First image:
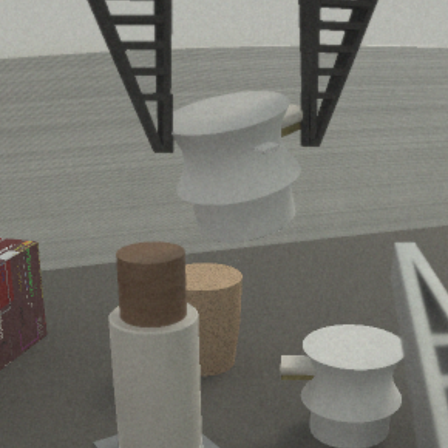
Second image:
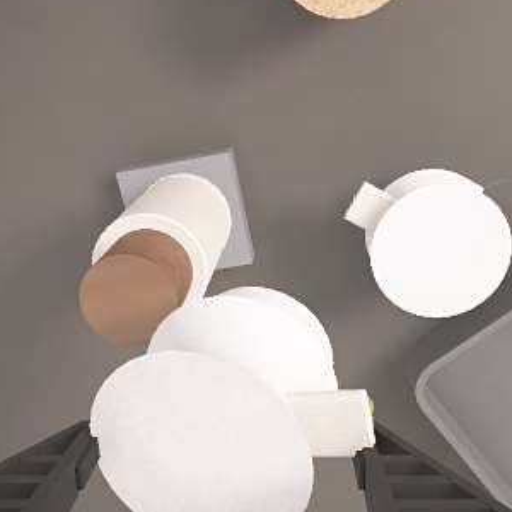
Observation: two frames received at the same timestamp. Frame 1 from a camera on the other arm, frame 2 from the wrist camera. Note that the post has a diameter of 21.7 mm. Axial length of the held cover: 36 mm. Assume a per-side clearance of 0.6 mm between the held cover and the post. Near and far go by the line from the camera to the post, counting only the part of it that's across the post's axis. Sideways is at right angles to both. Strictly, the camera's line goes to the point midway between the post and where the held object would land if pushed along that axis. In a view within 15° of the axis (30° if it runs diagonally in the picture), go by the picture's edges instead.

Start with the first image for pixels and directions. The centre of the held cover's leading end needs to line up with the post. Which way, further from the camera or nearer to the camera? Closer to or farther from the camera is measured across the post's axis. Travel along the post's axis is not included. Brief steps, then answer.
The first image: leading end at (246, 219), post at (150, 252)
The second image: leading end at (260, 354), post at (128, 301)
Let g be the gap along the axis, d the offset away from the first image's camera, and s the offset to the right in the first image
s ≈ 30.3 mm
In the first image it looks 9.0 mm out along the axis: 0.95 g + 0.32 d - 0.02 s = 9.0
In the second image it looks -5.9 mm out along the axis: 0.43 g - 0.87 d - 0.23 s = -5.9
Solving: g = 9.0 mm, d = 3.2 mm
Final answer: Nearer

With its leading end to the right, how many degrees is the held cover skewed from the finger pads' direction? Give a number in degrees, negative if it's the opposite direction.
15

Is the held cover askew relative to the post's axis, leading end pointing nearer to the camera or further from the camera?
Further

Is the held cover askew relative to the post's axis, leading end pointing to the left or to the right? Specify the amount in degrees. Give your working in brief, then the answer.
Leading end at (246, 219)
30 mm back along its center line: (229, 129)
If it were straight, that would be at (247, 124)
The difference has a component of 18.8 px to the left
At about 3.32 px/mm, that's 18.8 / 3.32 = 5.7 mm
Its back end leans asin(5.7 / 30) = 11° that way, so its leading end points to the right
Final answer: 11° right

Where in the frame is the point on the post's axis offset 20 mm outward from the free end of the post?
(148, 190)

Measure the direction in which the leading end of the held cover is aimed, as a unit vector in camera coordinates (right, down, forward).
[0.17, 0.86, 0.48]

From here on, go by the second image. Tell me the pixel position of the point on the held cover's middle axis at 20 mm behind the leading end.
(229, 405)

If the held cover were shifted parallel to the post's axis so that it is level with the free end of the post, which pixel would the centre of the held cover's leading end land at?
(263, 336)

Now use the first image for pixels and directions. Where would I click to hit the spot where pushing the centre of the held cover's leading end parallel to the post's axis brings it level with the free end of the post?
(246, 247)

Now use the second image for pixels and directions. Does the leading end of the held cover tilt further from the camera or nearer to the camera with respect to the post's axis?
Nearer

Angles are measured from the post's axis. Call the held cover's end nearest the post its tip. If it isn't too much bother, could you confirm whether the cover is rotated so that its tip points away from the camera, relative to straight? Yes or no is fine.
No
